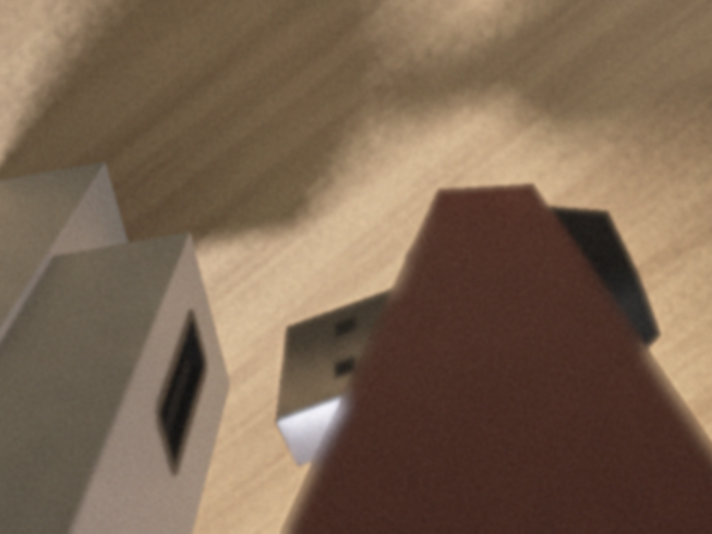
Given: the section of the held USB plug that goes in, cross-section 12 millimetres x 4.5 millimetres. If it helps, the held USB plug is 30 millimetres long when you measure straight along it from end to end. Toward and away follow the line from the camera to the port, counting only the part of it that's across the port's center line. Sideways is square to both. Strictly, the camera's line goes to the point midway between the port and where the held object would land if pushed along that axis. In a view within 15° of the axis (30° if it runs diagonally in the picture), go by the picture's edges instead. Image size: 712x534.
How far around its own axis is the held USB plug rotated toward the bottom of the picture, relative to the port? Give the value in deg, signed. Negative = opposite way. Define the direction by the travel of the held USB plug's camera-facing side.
0.0

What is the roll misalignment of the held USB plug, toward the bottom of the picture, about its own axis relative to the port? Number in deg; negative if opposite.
0.0

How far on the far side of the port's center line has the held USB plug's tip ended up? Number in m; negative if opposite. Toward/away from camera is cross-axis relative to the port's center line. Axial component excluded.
-0.0027

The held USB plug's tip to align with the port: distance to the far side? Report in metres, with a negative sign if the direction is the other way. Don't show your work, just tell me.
0.0027

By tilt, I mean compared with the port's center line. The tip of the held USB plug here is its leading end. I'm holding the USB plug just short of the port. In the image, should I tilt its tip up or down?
Up

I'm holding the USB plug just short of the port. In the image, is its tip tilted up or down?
Down

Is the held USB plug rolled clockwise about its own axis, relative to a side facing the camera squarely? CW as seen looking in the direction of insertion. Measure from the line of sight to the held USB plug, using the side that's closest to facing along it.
No
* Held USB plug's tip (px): (290, 392)
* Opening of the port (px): (183, 387)
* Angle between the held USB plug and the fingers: 95.1°
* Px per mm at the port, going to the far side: 3.7
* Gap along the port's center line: 0.0097 m
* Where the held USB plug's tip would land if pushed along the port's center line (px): (174, 411)
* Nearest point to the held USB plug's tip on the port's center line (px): (294, 369)
